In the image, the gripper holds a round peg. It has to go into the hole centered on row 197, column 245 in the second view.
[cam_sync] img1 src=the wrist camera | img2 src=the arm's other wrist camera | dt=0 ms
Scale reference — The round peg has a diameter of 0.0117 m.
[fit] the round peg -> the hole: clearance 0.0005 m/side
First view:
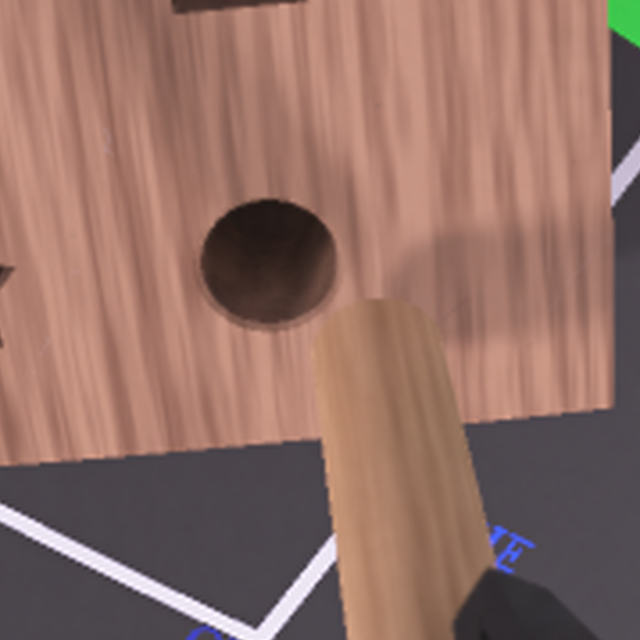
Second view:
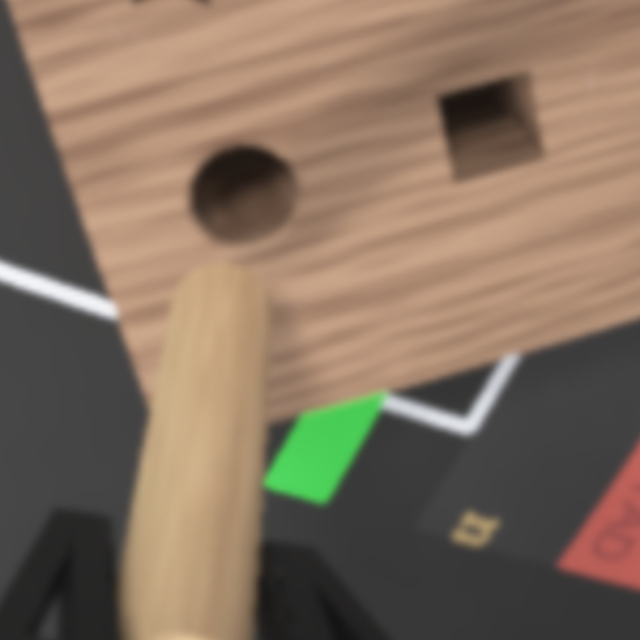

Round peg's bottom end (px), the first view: [377, 351]
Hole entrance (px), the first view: [269, 265]
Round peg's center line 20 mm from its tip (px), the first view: [404, 501]
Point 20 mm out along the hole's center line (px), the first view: [270, 370]
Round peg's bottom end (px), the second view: [222, 306]
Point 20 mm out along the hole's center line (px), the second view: [261, 274]
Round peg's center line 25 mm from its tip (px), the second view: [205, 442]
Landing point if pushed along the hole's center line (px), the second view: [218, 274]
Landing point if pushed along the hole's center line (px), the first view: [371, 311]
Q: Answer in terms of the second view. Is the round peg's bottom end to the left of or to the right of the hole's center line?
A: Left
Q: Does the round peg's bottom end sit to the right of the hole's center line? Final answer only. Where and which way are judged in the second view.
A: No
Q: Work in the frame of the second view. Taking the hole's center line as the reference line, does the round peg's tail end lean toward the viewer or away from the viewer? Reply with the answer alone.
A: Away
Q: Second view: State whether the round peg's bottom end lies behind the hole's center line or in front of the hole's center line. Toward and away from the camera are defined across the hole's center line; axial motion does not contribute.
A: Behind
